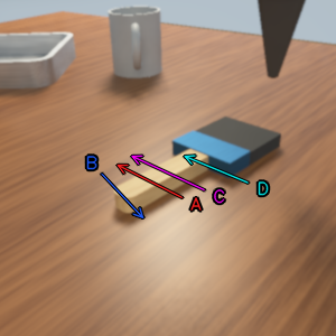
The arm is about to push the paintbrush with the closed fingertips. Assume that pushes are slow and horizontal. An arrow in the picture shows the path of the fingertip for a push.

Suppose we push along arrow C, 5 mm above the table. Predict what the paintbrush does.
It slides, and turns clockwise by about 40° (seen from above).
